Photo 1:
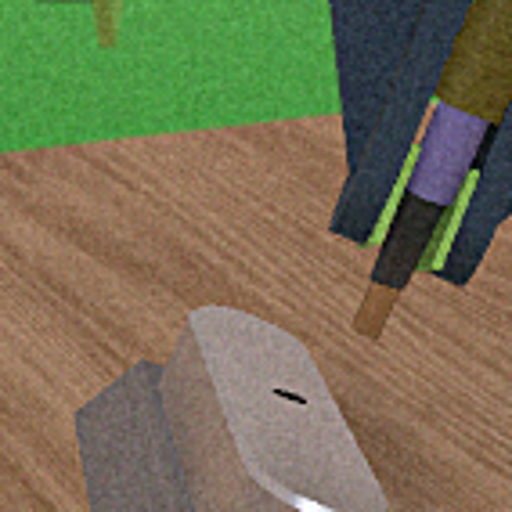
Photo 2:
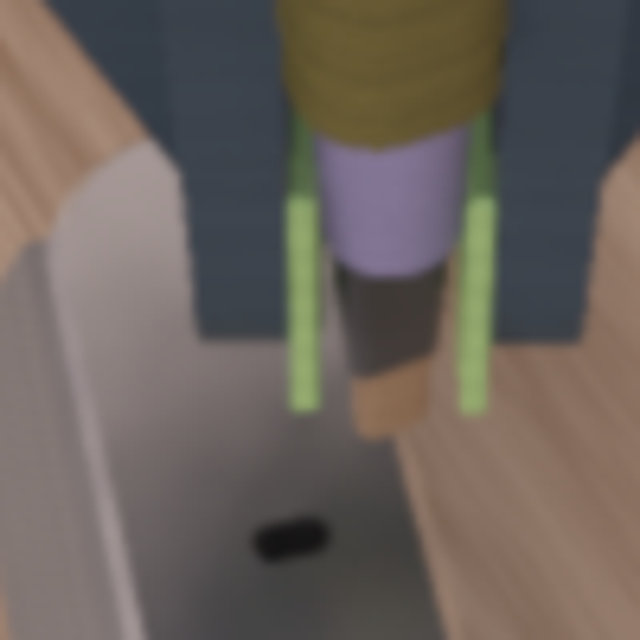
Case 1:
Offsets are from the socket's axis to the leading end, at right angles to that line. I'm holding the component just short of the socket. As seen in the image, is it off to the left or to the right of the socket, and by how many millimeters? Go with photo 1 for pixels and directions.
To the right, 6 mm
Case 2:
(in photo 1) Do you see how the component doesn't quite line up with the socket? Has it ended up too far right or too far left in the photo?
It's ended up too far right.
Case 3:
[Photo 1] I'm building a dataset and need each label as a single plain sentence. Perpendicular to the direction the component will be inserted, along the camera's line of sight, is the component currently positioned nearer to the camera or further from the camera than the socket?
It is positioned further from the camera.
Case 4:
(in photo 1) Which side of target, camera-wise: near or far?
Far.
